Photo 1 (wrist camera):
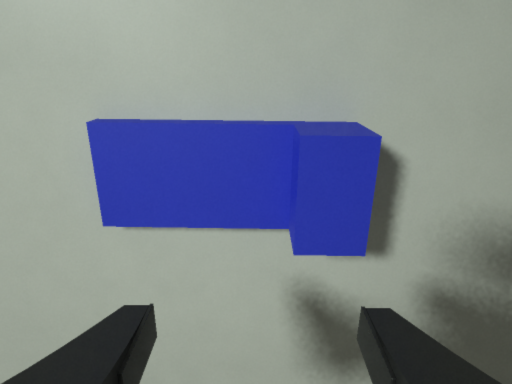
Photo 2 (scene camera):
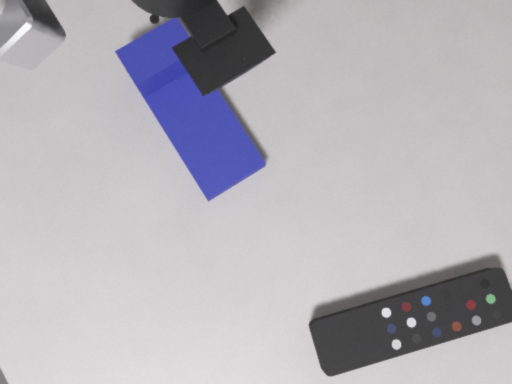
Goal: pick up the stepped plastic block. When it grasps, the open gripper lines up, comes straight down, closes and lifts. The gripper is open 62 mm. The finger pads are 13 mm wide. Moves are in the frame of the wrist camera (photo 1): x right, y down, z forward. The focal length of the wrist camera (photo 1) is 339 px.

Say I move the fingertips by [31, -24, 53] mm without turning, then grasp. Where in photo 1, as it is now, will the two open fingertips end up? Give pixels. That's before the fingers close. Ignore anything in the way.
[256, 223] and [391, 225]

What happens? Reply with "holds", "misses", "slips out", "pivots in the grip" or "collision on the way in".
holds

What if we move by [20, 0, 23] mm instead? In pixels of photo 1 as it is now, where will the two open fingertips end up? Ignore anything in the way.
[226, 296] and [392, 298]

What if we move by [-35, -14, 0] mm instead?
[42, 275] and [244, 278]

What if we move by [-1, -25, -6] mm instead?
[145, 240] and [360, 242]

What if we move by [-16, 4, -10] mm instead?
[85, 349] and [310, 352]
